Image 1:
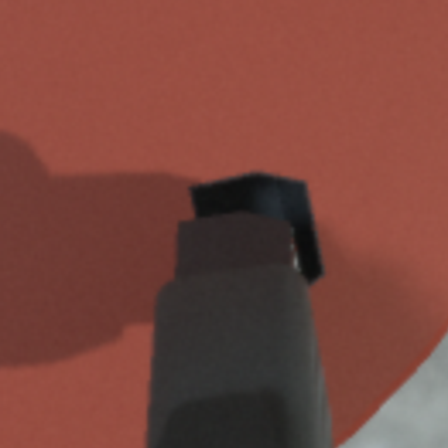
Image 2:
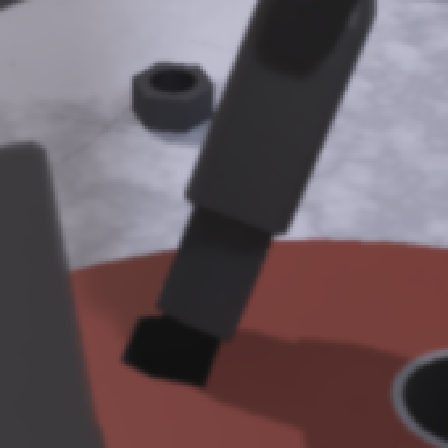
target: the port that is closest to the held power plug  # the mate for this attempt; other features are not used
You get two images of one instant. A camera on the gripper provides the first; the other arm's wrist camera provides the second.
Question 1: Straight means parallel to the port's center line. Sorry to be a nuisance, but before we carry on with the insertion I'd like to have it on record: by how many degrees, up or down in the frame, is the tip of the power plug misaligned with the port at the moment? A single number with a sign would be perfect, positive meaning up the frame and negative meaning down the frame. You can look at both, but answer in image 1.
+23°

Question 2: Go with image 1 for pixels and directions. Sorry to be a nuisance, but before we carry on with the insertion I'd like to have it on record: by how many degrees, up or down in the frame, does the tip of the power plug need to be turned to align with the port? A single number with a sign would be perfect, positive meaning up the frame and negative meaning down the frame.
-23°

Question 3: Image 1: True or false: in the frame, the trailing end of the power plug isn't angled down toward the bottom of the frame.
False

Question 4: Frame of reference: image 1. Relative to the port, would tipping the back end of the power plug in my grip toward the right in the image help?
Yes

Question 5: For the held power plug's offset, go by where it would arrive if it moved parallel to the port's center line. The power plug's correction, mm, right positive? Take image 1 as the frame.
2.5 mm

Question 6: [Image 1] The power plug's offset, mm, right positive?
-2.5 mm

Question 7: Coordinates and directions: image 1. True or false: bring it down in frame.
False
